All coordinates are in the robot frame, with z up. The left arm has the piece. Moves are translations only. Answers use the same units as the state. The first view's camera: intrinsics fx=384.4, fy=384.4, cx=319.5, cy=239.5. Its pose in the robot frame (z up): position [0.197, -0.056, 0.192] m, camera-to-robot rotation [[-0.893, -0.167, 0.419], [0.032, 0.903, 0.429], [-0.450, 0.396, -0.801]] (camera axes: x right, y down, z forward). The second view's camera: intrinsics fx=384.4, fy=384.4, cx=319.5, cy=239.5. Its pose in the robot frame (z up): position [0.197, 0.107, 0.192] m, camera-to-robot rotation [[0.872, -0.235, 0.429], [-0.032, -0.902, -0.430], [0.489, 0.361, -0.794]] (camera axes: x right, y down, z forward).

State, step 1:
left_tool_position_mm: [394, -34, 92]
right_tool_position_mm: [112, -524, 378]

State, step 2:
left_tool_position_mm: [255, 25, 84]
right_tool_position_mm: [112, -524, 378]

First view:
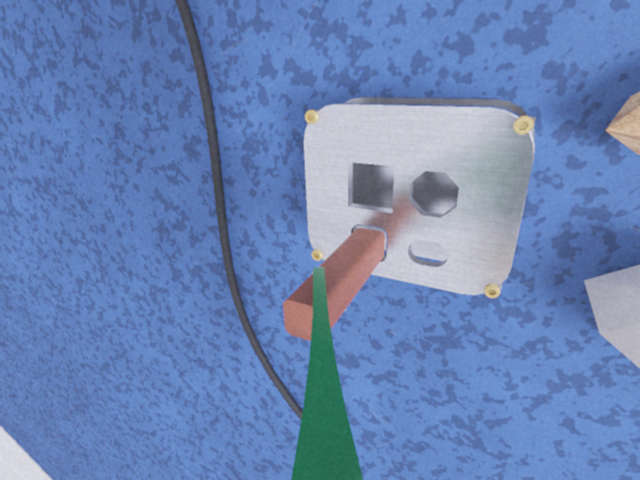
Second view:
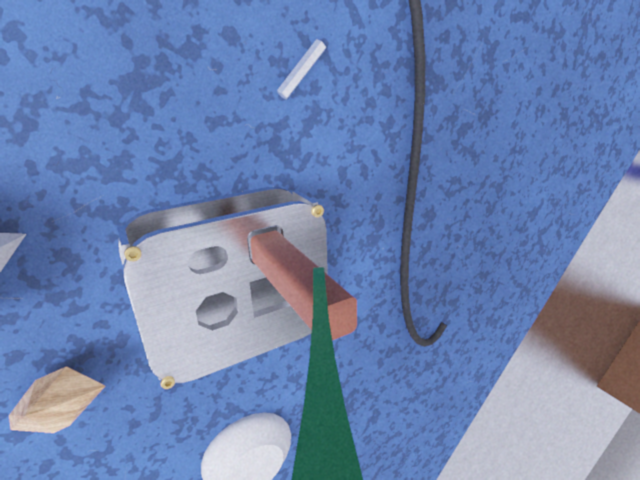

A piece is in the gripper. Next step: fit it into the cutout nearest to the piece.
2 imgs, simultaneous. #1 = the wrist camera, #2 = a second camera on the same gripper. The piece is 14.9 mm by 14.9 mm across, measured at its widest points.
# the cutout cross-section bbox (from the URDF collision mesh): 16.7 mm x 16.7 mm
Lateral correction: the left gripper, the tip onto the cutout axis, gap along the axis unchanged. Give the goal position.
[256, 25, 84]
